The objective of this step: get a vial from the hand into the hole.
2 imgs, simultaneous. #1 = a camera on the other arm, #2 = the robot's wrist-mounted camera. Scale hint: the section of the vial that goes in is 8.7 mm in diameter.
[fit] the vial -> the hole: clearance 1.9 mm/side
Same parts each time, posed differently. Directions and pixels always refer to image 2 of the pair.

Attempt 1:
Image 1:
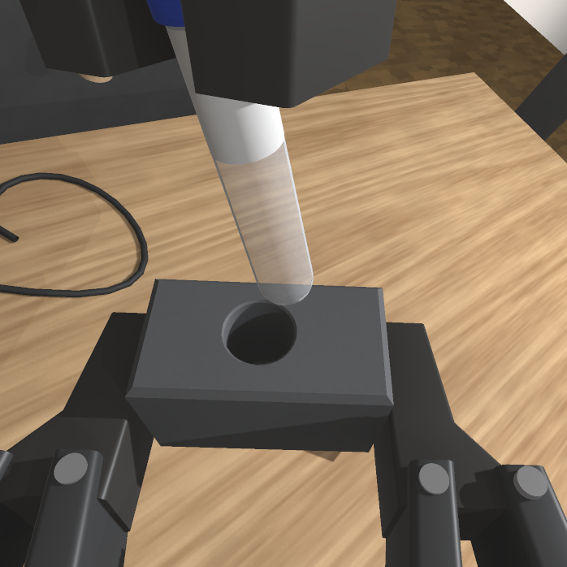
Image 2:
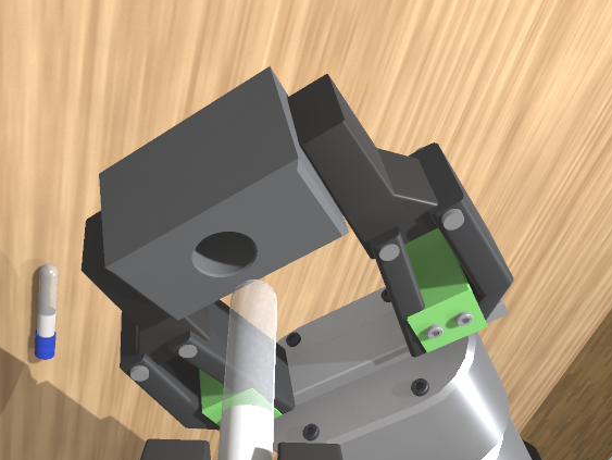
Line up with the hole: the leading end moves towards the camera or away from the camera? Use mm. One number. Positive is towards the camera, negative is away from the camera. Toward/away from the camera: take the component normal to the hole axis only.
-2.7
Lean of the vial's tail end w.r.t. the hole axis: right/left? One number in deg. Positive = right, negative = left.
-12
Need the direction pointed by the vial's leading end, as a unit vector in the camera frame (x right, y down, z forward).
[0.02, -0.86, 0.52]

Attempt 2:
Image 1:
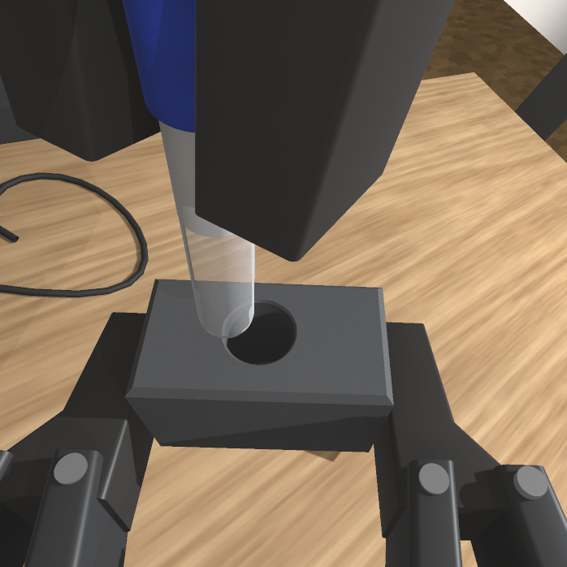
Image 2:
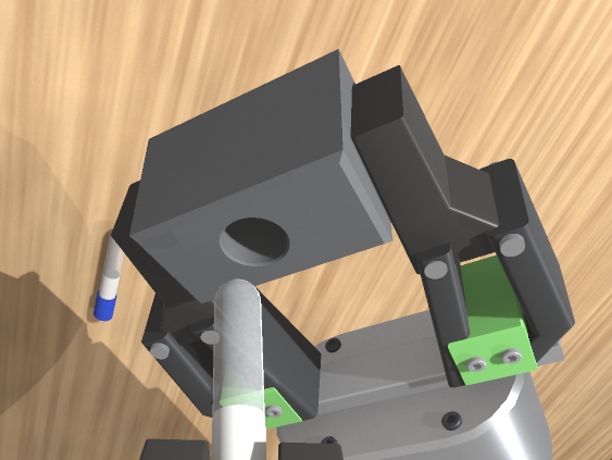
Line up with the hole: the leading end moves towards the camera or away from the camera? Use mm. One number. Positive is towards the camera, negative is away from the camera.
4.6
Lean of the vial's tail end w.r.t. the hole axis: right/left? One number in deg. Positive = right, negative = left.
4
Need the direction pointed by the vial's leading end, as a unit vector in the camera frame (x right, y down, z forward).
[-0.05, -0.86, 0.51]

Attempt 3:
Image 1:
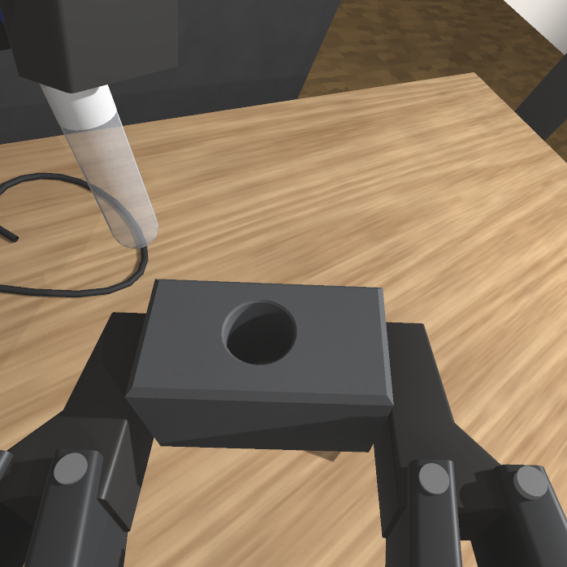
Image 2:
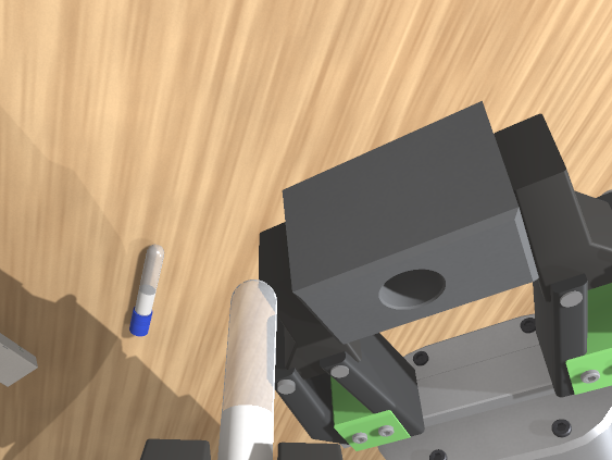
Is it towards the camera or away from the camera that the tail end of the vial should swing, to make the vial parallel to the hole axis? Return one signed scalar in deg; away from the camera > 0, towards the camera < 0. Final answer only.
3
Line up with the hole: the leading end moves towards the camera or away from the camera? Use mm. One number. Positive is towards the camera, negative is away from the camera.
-10.0
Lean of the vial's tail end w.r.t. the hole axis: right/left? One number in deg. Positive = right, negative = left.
-5
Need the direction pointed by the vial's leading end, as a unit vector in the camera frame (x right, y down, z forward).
[0.02, -0.86, 0.52]

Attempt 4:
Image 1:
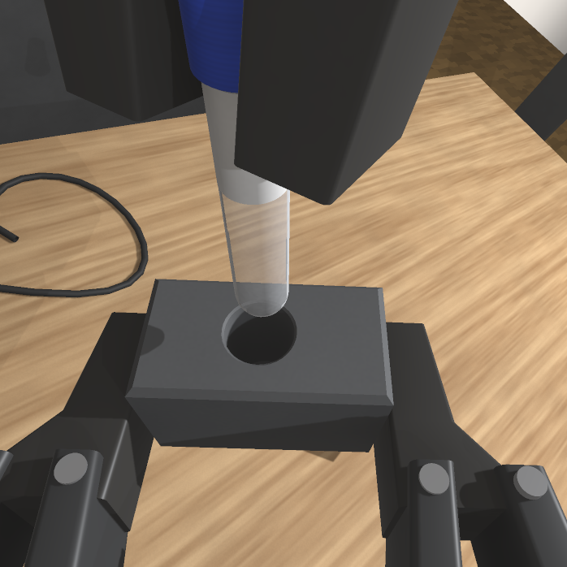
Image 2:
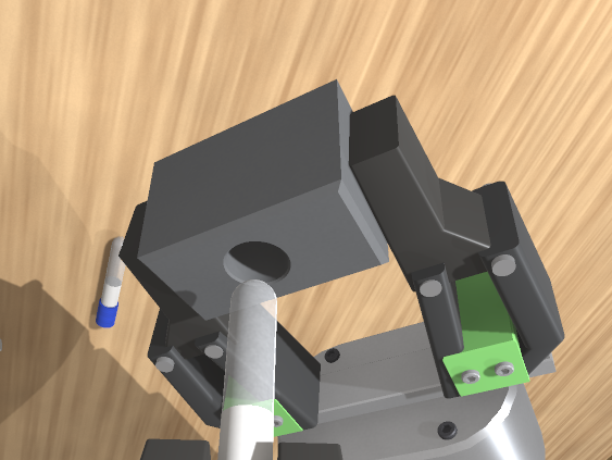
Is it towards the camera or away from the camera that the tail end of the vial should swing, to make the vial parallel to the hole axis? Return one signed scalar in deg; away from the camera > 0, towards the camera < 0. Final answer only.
0
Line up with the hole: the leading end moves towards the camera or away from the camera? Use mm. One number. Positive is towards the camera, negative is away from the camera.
-1.7
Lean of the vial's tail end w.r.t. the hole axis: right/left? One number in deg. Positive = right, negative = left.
0
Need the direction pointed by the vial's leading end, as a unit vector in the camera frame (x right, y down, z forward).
[0.02, -0.86, 0.52]

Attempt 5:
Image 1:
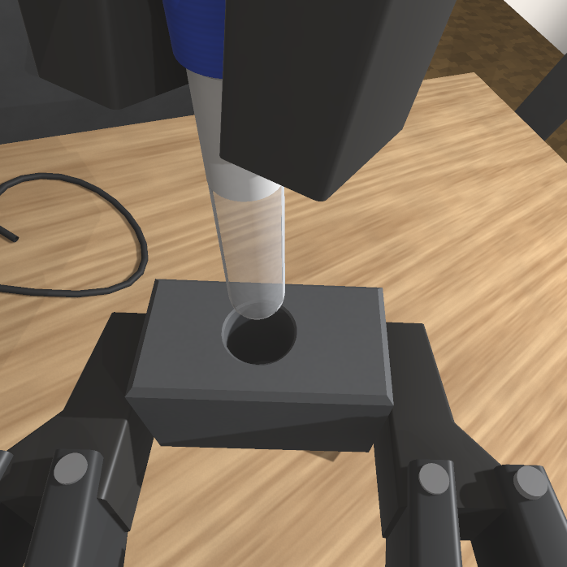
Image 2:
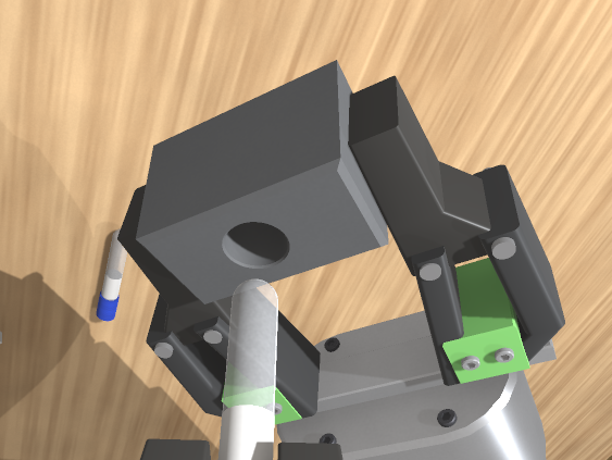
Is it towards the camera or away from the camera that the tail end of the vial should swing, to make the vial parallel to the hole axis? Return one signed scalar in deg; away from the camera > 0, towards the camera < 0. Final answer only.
0
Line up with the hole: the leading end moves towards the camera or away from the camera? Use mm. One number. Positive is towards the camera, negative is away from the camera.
0.3
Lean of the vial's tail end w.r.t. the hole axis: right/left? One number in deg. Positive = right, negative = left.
0
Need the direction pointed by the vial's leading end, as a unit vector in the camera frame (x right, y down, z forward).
[0.02, -0.86, 0.51]
